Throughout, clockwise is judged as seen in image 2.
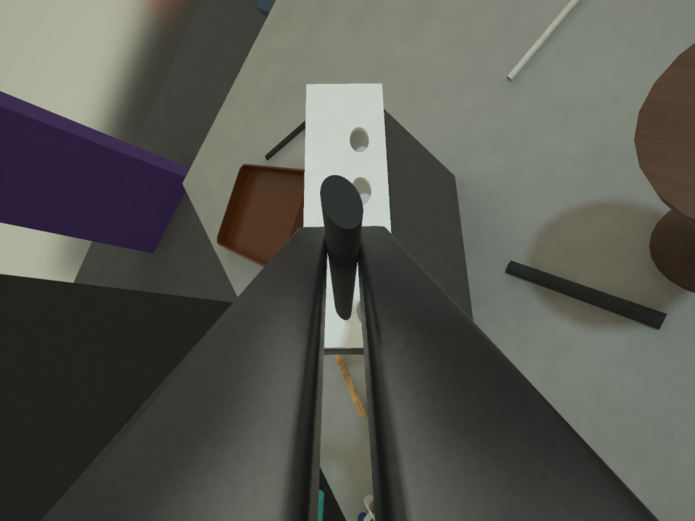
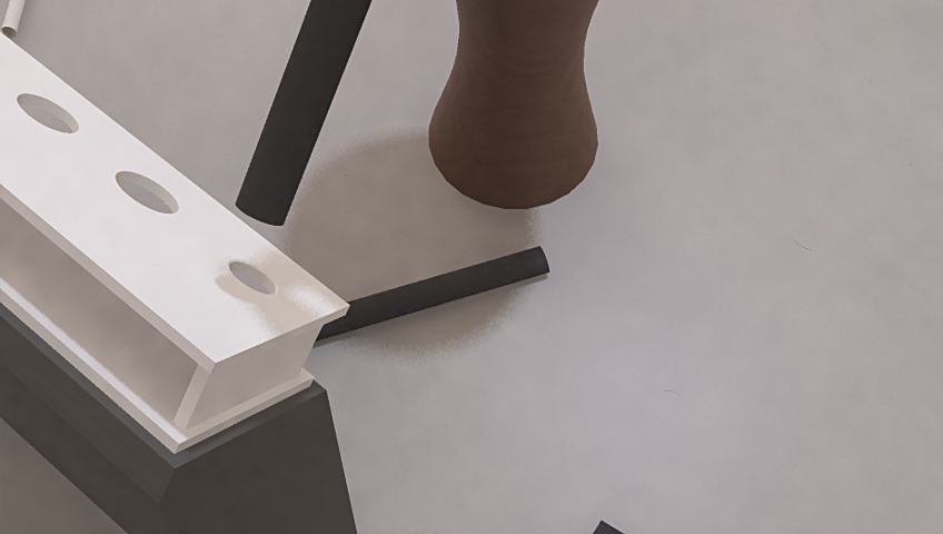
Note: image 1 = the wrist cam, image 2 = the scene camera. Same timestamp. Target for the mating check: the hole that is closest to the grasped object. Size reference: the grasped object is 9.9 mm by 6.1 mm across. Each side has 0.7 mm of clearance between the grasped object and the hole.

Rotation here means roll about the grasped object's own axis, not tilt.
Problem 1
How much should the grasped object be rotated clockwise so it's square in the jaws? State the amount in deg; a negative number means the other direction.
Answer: +21
